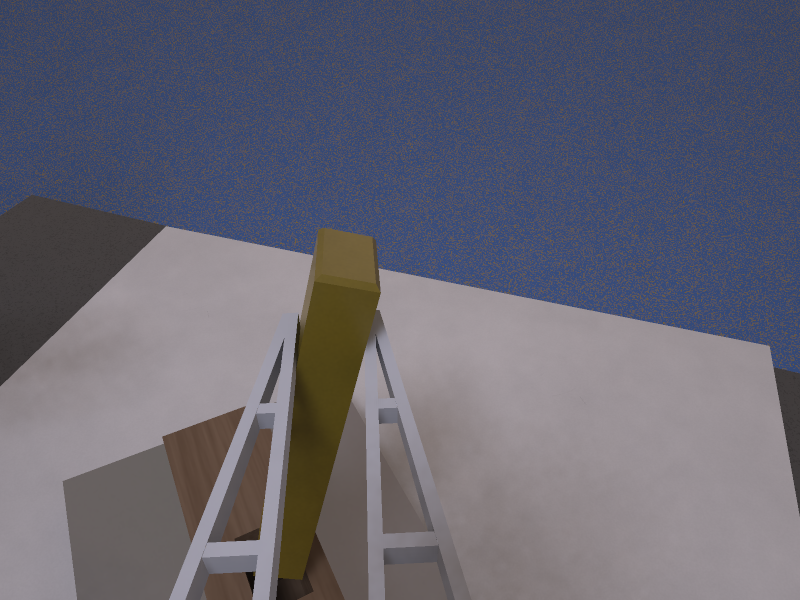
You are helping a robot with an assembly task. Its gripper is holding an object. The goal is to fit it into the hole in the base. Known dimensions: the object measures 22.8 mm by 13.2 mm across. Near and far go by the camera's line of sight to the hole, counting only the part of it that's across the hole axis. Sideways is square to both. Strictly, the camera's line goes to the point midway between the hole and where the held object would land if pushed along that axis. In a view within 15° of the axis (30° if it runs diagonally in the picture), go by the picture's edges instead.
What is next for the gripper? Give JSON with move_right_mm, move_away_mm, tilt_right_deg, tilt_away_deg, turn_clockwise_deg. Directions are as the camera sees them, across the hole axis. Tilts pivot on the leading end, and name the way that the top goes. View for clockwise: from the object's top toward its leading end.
{"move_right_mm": -3.6, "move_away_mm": -3.3, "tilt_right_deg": -17, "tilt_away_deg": -4, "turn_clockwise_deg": -24}
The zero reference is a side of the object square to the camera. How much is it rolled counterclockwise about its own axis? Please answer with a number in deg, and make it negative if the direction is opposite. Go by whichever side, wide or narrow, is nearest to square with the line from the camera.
+6
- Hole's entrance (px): x=272, y=564
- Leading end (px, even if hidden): x=280, y=544
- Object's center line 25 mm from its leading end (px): x=294, y=484
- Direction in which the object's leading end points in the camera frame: [-0.24, 0.83, 0.51]
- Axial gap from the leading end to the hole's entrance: 3.1 mm
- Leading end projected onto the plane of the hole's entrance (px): x=282, y=549
